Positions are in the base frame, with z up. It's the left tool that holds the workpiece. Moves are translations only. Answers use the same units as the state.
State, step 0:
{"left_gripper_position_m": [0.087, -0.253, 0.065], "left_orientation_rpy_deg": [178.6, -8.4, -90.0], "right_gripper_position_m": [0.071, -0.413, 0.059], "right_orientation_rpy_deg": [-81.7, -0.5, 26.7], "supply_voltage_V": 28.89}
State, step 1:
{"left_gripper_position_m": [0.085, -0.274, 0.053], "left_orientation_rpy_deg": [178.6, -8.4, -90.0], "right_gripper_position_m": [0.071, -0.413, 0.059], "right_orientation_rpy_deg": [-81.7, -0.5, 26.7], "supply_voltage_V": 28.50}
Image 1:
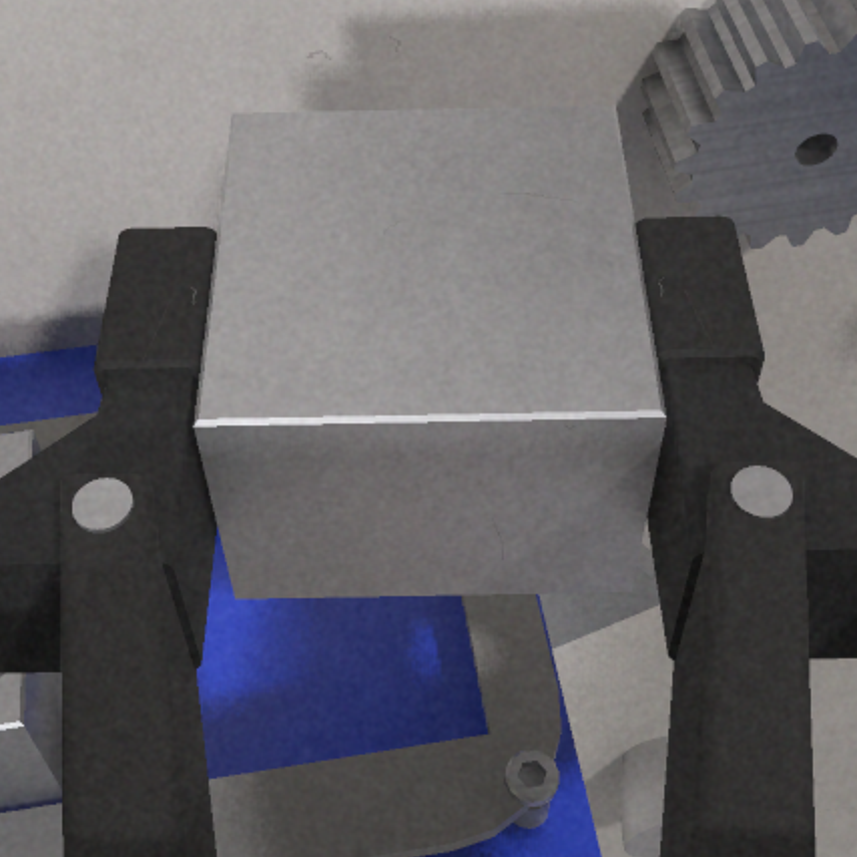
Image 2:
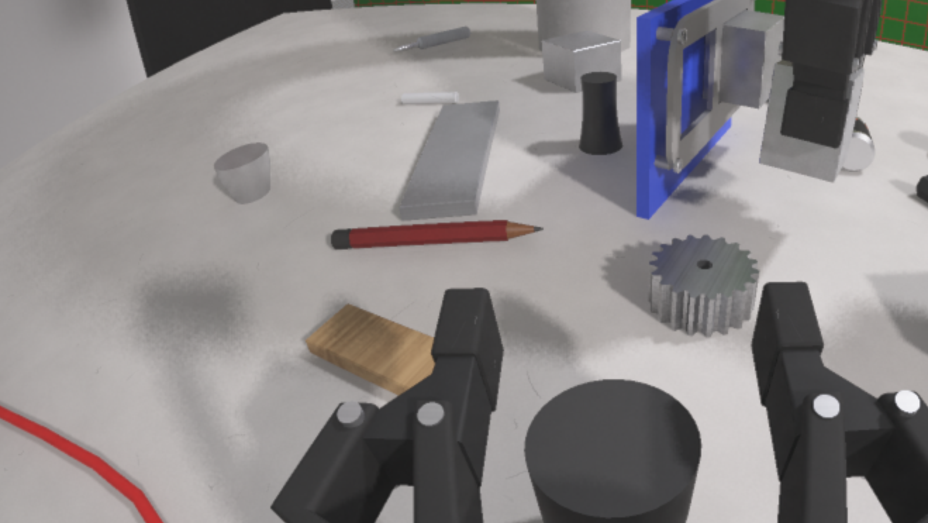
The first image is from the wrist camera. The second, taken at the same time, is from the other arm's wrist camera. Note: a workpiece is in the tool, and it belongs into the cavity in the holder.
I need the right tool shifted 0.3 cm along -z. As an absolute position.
[0.071, -0.413, 0.056]
